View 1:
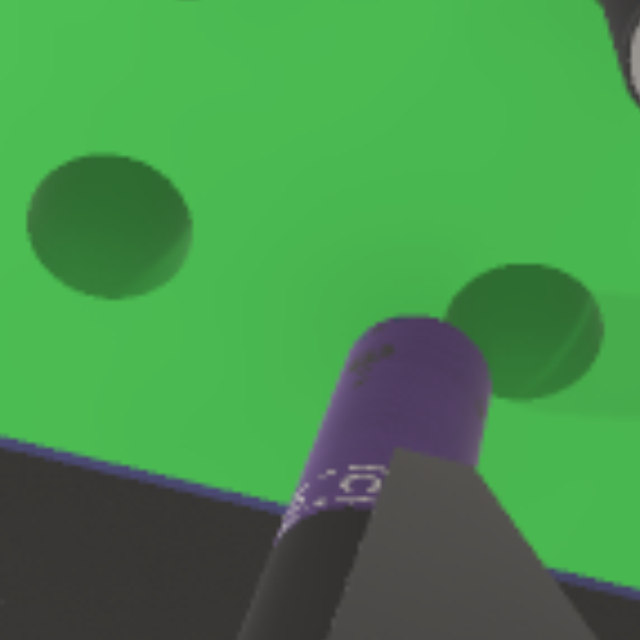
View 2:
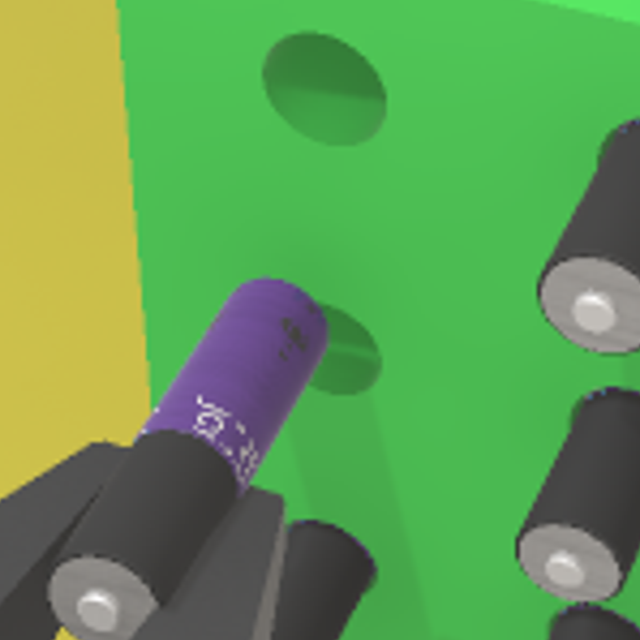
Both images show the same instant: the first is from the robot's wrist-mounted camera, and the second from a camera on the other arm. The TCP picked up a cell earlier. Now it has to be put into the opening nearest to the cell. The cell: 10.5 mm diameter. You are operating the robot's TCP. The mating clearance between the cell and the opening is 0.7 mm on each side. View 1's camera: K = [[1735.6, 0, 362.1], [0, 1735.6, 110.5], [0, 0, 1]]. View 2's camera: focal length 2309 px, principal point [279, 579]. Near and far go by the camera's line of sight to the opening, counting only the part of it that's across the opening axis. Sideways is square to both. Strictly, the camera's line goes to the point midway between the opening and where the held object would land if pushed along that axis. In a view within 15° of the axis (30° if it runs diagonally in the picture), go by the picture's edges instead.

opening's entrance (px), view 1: [522, 333]
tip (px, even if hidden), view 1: [417, 381]
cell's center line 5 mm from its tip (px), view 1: [408, 414]
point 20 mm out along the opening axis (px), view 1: [543, 506]
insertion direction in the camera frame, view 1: [0.02, -0.43, 0.90]
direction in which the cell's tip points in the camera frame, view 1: [0.16, -0.30, 0.94]
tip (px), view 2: [277, 324]
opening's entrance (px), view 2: [325, 349]
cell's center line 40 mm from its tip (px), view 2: [121, 576]
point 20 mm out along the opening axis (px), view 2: [242, 486]
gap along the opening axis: 6 mm
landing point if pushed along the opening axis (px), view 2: [301, 286]
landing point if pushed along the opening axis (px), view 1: [416, 336]
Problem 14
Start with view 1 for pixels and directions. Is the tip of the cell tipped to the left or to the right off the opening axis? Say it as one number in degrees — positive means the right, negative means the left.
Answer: 8
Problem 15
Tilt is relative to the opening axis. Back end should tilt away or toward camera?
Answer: away
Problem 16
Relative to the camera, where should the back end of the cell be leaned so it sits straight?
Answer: Away from the camera
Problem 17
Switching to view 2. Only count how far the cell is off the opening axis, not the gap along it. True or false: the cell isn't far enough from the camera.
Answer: True
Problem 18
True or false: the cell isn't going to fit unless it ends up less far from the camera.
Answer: False
